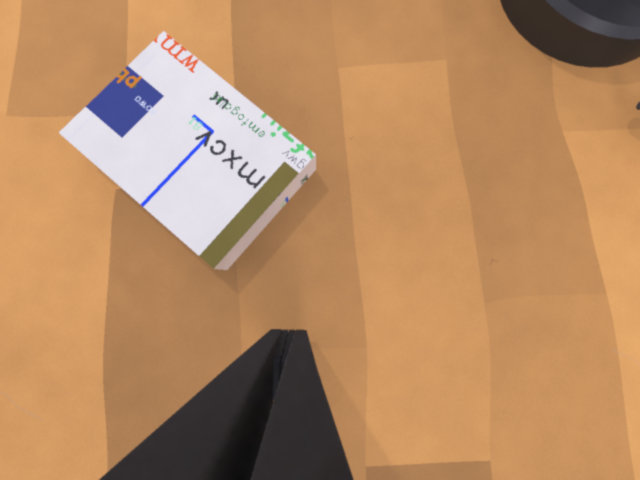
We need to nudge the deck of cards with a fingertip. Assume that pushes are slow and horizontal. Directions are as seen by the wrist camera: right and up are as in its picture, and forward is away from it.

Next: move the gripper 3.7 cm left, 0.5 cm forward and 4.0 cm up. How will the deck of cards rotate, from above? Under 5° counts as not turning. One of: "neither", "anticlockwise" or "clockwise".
clockwise
